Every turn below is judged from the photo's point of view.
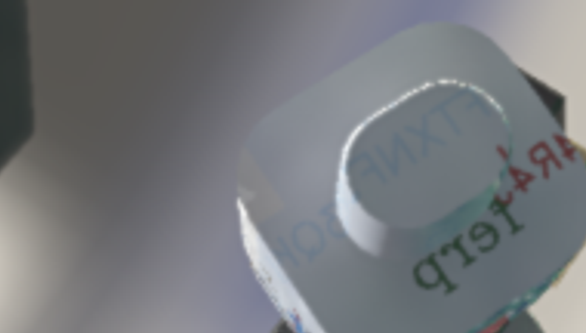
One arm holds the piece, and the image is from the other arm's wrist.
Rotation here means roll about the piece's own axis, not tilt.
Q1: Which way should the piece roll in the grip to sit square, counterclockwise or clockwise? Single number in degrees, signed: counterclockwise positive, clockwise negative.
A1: 20
